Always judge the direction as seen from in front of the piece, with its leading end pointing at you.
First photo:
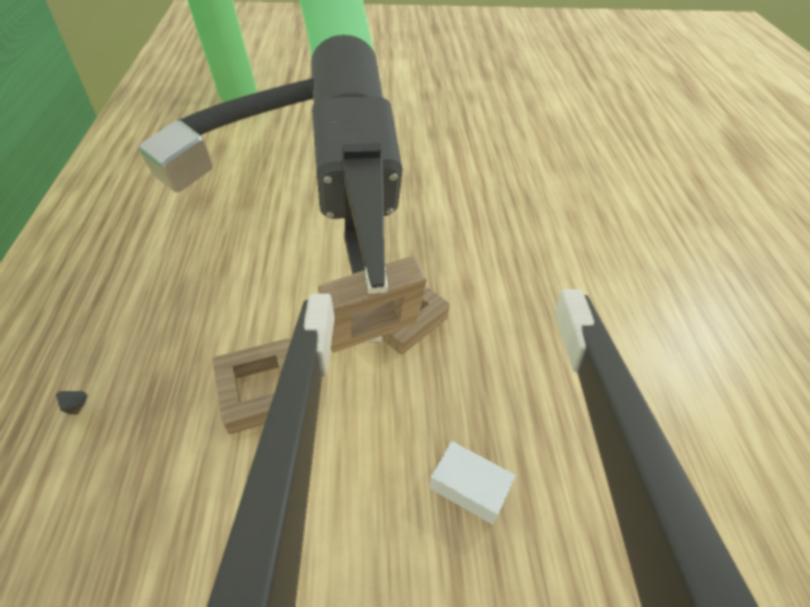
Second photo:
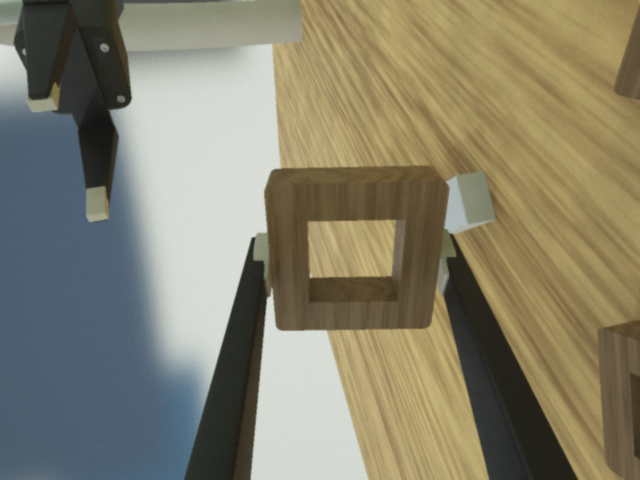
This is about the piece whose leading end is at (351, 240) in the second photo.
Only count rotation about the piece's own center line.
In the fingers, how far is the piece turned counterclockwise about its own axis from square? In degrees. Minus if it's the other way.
0
